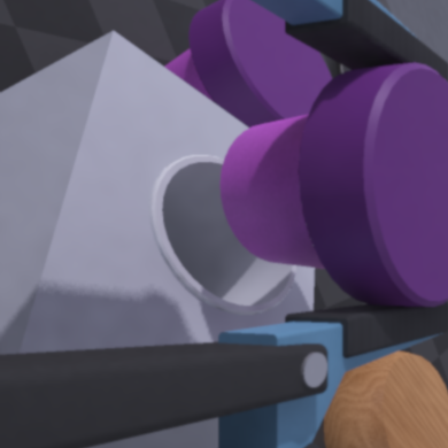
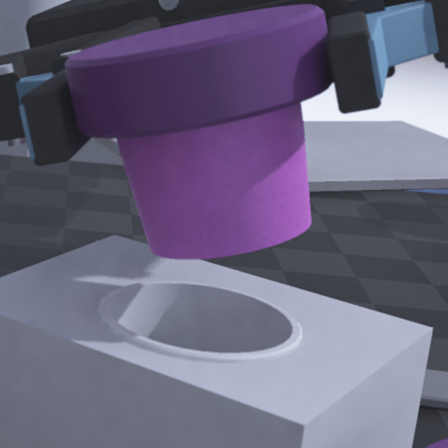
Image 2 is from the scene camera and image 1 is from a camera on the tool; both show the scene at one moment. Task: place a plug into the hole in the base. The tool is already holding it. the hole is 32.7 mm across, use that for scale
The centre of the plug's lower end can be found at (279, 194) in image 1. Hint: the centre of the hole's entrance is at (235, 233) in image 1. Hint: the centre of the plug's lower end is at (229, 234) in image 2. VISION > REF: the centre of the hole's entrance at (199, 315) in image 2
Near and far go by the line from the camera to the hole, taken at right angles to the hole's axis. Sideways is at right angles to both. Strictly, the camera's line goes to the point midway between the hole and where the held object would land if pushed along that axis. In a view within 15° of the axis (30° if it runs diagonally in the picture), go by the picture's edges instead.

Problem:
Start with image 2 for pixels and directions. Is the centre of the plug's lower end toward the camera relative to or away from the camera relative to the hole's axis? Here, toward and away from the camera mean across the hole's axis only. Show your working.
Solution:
Image 2: leading end at (229, 234), hole at (199, 315)
Image 1: leading end at (279, 194), hole at (235, 233)
Let g be the gap along the axis, d the offset away from image 2's camera, and s the offset to the right in image 2
s ≈ 3.4 mm
In image 2 it looks 14.9 mm out along the axis: 0.93 g + 0.36 d = 14.9
In image 1 it looks 10.5 mm out along the axis: 0.75 g - 0.63 d + 0.19 s = 10.5
Solving: g = 15.1 mm, d = 2.3 mm
Answer: Away
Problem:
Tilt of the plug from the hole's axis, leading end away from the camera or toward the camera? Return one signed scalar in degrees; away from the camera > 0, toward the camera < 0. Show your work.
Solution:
If it were straight, the plug would be seen about 73° from end-on
It's seen about 76° from end-on
Its rear end leans 76 - 73 = 3° away from the camera, so its leading end points toward the camera
Answer: -3
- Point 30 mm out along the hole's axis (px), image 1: (351, 187)
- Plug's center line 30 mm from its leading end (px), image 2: (197, 68)
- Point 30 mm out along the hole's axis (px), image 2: (219, 153)
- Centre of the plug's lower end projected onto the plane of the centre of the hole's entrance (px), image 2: (219, 313)
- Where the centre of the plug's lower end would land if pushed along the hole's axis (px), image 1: (222, 218)
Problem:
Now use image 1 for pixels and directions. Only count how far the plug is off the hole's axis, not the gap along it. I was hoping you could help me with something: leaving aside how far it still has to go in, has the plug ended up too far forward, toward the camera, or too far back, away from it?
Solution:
forward
